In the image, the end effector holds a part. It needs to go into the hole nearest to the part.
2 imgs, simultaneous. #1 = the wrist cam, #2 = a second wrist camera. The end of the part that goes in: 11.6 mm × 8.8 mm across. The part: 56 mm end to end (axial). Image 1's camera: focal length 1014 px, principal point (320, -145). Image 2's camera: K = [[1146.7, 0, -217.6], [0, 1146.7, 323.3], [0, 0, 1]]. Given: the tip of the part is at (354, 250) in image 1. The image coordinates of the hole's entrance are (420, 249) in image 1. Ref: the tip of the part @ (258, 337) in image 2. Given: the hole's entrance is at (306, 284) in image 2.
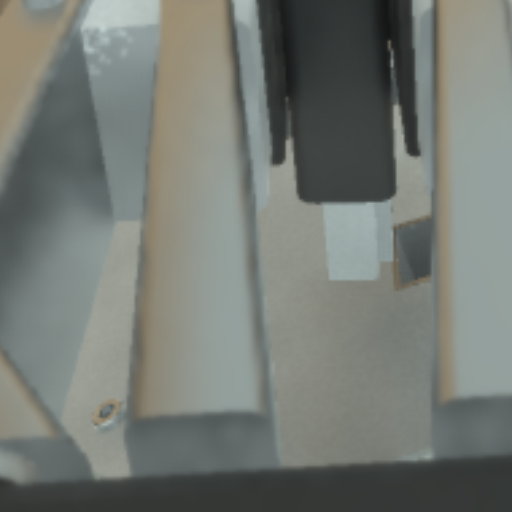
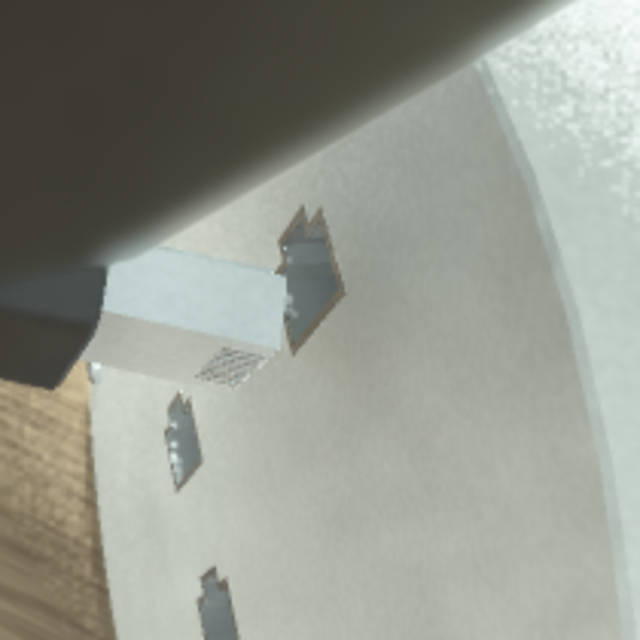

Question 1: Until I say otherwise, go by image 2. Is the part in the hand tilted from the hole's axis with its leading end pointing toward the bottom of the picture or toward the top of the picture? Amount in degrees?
Down, 16.4°
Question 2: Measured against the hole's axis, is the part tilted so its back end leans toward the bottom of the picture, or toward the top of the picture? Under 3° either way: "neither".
Up
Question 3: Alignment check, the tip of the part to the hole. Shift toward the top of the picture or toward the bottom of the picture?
Up
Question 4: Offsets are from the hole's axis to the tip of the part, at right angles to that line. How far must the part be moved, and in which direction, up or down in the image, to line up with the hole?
4.5 mm up
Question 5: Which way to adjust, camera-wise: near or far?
Far.
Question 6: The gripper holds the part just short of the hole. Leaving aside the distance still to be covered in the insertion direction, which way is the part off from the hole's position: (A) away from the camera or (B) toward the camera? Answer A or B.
B
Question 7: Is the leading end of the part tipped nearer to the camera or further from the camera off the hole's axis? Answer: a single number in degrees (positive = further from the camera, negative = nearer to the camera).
-2.9
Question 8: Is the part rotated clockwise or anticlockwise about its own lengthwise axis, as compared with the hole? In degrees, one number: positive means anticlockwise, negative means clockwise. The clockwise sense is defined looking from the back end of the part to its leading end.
-2.8
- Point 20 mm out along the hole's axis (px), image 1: (375, 137)
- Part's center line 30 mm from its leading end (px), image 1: (340, 66)
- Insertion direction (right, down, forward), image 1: [0.34, 0.90, 0.28]
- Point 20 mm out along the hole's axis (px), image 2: (91, 298)
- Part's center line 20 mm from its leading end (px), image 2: (29, 288)
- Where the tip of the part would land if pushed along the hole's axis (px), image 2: (351, 331)
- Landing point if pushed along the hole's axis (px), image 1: (372, 294)
